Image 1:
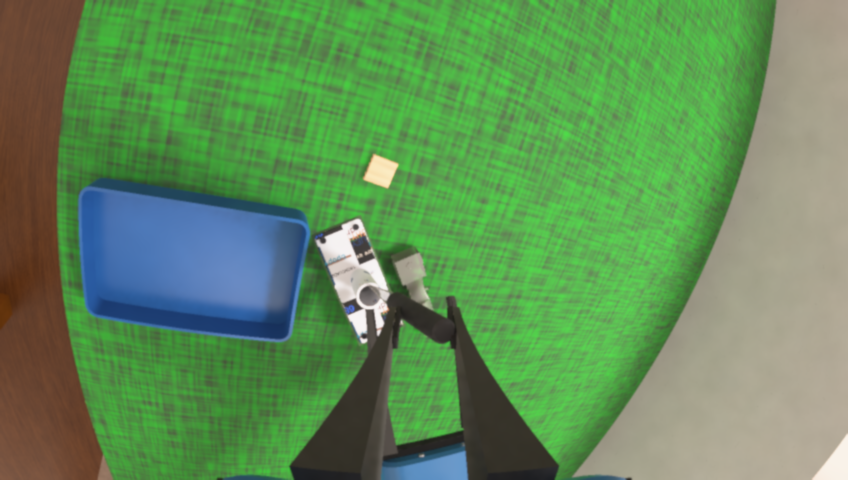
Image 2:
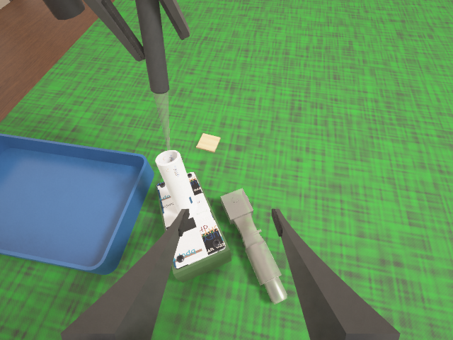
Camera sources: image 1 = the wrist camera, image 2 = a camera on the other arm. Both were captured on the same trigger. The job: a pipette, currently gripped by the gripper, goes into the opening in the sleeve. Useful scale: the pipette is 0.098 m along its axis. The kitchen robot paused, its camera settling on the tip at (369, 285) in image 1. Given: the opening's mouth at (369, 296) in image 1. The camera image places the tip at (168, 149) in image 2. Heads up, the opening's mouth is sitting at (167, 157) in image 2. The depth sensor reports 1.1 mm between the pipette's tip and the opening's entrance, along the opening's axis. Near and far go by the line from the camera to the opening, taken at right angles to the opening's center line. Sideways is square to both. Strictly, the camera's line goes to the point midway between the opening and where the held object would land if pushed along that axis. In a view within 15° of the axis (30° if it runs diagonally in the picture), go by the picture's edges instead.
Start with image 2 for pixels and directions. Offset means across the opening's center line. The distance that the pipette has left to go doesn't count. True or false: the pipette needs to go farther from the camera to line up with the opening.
False
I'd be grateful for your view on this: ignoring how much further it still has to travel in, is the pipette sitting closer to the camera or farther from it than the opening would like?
farther
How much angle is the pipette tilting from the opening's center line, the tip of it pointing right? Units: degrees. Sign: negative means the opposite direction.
-10
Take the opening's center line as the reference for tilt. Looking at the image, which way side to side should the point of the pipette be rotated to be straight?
Right
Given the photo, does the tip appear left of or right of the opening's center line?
right
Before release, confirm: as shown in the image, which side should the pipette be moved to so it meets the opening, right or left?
Left
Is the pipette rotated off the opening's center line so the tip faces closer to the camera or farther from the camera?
farther
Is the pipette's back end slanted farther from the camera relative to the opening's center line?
no
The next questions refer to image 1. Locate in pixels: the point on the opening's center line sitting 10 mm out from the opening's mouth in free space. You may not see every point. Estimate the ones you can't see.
(371, 299)
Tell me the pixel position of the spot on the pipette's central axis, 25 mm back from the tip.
(383, 294)
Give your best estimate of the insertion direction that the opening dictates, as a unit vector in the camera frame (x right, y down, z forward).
[-0.26, -0.09, 0.96]
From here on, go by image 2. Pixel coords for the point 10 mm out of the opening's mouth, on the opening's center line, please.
(163, 145)
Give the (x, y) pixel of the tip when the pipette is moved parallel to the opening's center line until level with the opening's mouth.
(169, 151)
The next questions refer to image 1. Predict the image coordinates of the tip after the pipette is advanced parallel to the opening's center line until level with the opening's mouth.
(369, 285)
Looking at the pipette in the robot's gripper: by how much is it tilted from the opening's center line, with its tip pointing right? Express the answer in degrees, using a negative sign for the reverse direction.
-11
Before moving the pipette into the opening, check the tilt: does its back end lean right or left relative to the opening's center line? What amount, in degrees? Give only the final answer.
11 deg right
